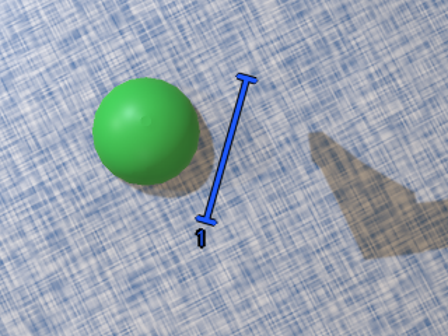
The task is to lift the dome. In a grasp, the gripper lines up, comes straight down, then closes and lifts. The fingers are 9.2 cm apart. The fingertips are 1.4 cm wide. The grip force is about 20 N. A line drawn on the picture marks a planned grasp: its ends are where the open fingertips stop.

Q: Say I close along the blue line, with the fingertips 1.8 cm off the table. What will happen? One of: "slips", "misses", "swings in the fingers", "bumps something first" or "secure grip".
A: misses
